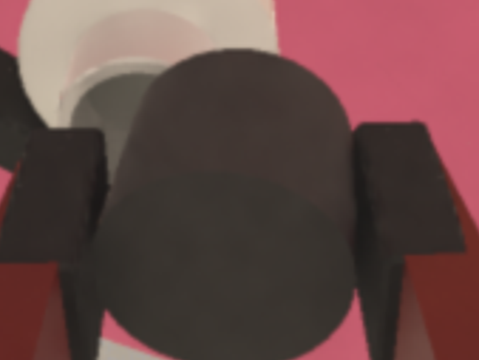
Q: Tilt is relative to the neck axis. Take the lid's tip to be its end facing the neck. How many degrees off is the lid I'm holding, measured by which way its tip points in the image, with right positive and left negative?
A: 6°
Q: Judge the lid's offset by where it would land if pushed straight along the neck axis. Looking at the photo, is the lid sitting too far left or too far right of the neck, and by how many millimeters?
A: Too far right, 11.2 mm
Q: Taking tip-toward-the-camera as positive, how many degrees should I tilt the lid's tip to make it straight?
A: -2 degrees
